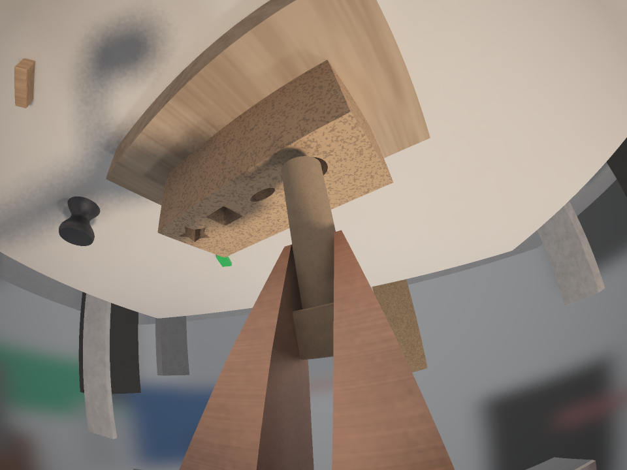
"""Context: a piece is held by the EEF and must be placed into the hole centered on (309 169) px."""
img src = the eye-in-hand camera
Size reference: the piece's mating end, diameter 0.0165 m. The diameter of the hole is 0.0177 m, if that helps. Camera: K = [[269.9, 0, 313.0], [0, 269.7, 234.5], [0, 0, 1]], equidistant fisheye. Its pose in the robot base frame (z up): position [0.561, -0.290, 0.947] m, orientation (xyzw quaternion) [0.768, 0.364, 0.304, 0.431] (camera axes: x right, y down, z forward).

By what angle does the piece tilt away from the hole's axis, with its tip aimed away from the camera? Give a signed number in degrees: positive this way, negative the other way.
-6
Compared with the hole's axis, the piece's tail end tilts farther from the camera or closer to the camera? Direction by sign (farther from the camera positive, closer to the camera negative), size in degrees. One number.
+6
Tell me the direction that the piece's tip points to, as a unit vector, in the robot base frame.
[-0.10, 0.05, -0.99]
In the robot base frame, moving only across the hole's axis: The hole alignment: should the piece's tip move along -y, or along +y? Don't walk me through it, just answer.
-y
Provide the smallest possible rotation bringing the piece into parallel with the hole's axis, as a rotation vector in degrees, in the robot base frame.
[-3, -6, 0]
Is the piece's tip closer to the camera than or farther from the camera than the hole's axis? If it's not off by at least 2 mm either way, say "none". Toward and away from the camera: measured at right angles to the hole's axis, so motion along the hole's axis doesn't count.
closer
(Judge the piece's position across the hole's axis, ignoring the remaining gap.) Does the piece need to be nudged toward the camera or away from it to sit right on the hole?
Away from it
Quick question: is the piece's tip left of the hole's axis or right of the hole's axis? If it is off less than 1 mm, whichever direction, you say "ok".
left
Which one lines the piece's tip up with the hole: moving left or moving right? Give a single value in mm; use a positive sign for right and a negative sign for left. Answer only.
+3
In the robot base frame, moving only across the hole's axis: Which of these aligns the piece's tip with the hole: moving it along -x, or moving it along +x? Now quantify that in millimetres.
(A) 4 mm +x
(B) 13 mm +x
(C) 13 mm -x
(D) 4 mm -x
B
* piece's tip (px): (301, 168)
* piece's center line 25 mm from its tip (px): (311, 222)
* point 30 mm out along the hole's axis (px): (320, 224)
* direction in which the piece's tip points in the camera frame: [-0.17, -0.92, 0.35]
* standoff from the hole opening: 9 mm
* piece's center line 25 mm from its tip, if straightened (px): (310, 219)
